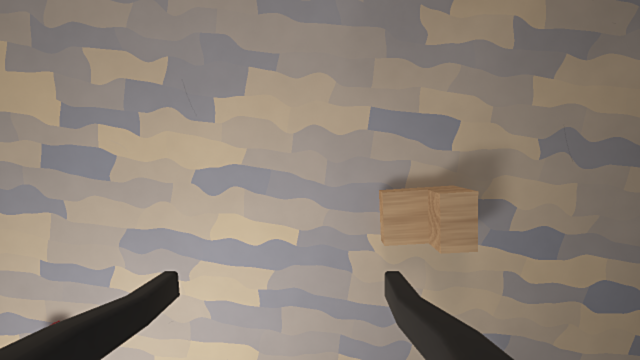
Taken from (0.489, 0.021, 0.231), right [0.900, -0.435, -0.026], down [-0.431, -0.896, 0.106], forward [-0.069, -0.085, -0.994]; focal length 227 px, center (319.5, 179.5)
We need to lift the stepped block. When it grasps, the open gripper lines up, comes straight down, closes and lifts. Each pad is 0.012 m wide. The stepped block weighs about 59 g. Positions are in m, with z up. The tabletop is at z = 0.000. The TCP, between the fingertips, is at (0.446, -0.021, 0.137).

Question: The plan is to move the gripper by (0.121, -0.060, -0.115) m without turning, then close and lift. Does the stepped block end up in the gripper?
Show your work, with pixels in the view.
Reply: Open fingertips: (400, 218) and (499, 218)
Their height above the table: 0.022 m
Way in: clear.
The fingers overlap it by 0.017 m from their tips.
Width at the pads: 0.031 m
Once gripped, the pads press on it head-on.
Weight: about 59 g
Center of mass: (431, 216), 0.012 m horizontally from the middle of where it's gripped
The pads can hold that.
Answer: Yes

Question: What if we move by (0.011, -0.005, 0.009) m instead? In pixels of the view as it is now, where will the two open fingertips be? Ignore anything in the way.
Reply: (192, 296) and (419, 296)

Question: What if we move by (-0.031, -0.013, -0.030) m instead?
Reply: (177, 295) and (331, 296)

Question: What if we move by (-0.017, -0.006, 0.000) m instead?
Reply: (152, 311) and (354, 312)

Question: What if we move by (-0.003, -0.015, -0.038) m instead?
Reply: (225, 272) and (373, 271)
